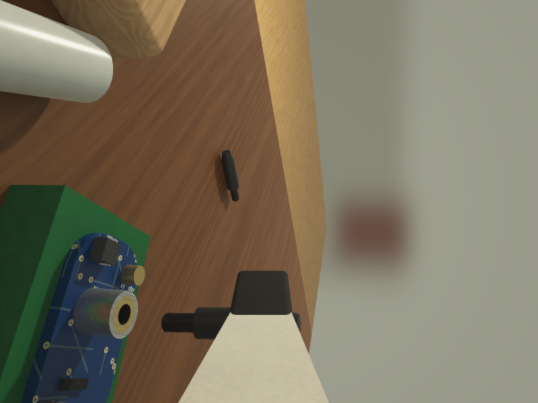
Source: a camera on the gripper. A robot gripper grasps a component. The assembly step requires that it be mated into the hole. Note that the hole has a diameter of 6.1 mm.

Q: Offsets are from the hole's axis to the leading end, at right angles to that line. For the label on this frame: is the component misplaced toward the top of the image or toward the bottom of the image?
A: Bottom

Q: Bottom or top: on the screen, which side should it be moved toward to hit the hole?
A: top

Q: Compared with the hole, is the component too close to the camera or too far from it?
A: Too far

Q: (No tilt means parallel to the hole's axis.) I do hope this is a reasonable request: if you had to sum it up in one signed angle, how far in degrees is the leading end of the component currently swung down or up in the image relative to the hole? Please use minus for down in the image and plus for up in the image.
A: -4°

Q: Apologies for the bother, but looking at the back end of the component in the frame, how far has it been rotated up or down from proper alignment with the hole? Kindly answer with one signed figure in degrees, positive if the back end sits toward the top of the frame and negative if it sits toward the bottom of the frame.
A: +4°

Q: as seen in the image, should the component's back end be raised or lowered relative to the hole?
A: it should be lowered.
